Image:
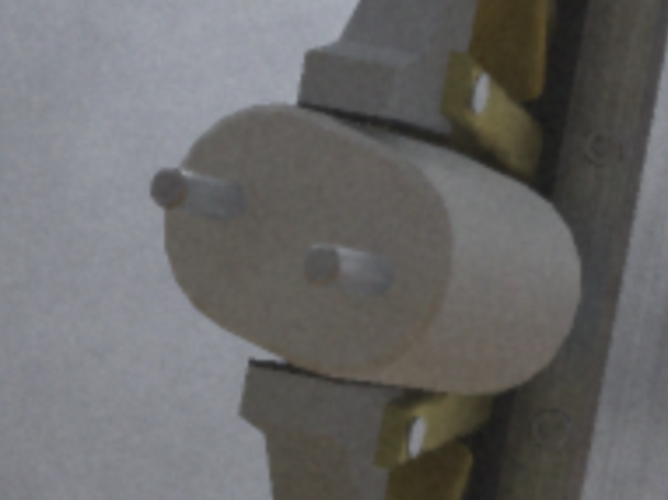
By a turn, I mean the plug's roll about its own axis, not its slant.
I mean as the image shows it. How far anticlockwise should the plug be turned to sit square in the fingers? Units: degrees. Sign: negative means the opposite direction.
14
